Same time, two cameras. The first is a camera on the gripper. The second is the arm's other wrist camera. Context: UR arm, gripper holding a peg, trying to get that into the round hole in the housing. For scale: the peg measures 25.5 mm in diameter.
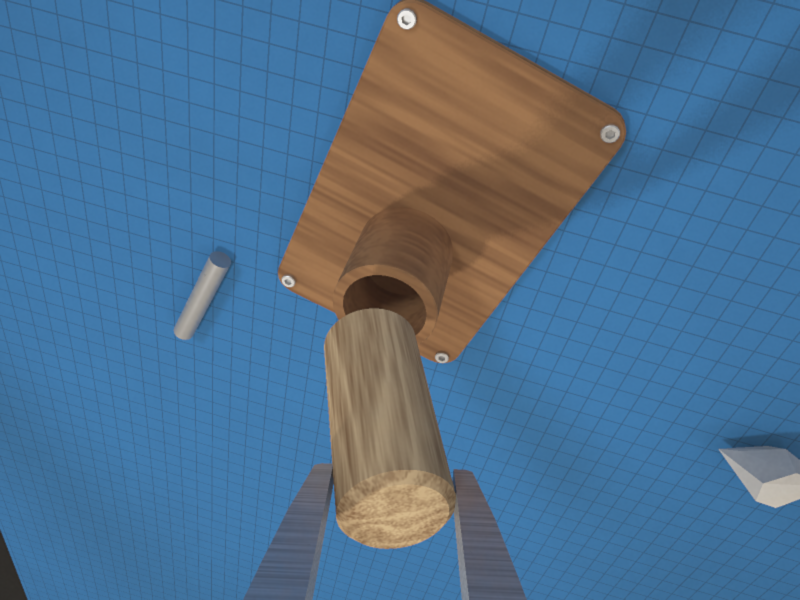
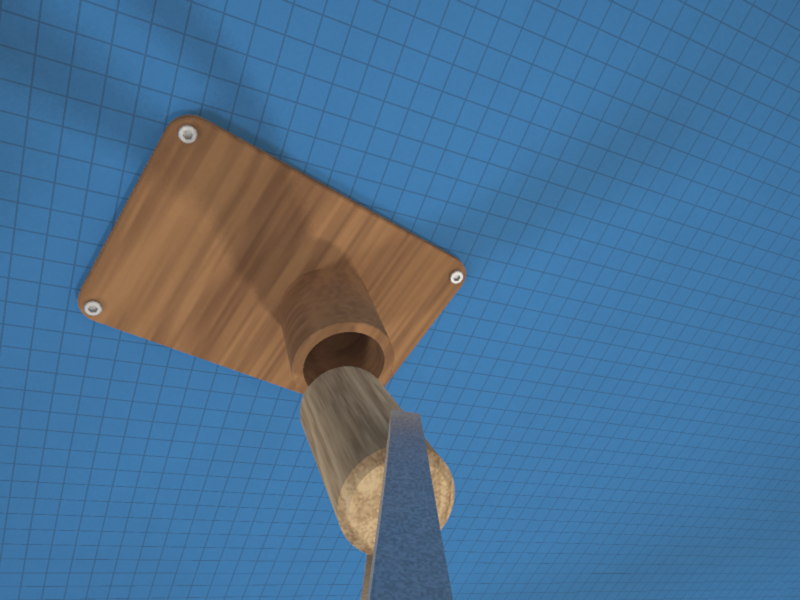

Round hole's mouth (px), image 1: (384, 310)
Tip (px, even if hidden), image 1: (369, 340)
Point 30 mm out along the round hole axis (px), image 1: (359, 378)
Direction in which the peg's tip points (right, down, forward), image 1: [-0.14, -0.58, 0.80]
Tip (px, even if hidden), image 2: (343, 406)
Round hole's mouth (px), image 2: (344, 366)
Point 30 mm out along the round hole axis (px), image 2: (365, 431)
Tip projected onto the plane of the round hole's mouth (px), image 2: (330, 365)
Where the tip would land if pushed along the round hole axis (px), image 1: (385, 298)

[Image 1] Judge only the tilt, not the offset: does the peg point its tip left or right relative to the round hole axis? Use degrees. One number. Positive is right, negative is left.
-18.4

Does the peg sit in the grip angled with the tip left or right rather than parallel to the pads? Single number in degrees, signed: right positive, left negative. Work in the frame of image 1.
-9.6

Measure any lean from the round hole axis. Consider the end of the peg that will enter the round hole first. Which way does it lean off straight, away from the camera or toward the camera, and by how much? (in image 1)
Away from the camera, 7.4°

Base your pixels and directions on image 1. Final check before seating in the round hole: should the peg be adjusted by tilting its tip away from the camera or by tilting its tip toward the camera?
It should be adjusted by tilting its tip 7.4° toward the camera.

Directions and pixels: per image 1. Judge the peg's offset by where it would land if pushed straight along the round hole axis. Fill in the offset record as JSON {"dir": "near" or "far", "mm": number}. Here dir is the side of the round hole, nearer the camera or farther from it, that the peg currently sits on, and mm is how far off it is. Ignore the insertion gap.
{"dir": "near", "mm": 4.4}

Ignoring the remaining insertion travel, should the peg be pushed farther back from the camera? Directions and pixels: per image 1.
Yes.
